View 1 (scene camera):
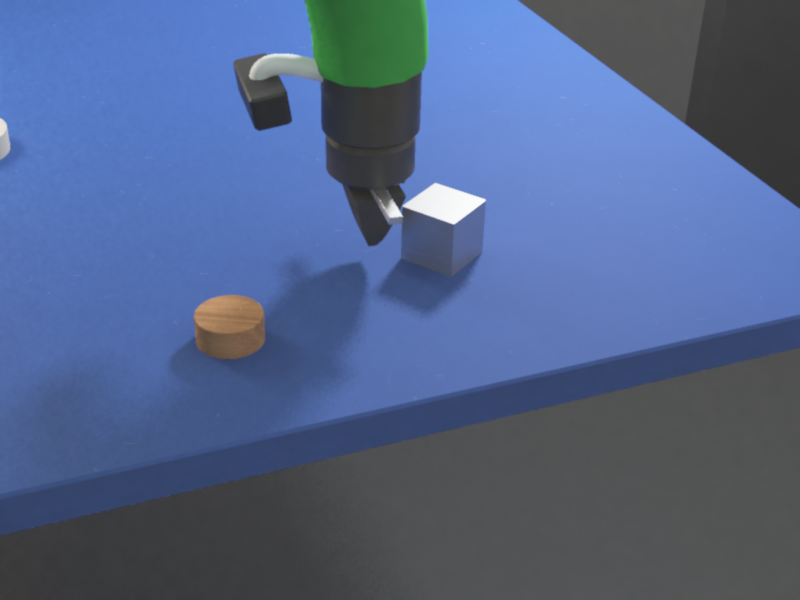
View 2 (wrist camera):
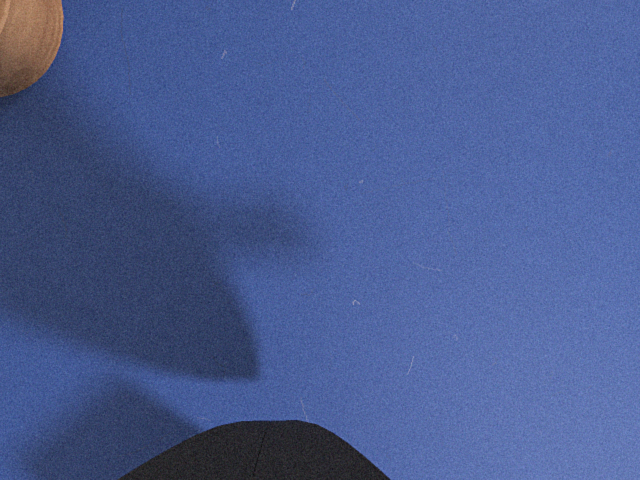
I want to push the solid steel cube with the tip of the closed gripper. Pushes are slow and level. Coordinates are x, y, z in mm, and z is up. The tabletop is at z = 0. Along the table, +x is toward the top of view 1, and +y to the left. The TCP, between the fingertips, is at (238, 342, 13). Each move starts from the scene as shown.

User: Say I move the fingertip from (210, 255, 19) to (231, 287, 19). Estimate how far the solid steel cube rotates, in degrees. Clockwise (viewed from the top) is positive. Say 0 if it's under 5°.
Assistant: 24

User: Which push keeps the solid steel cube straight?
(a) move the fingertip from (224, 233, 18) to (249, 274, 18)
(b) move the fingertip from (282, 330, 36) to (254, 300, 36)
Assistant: (b)
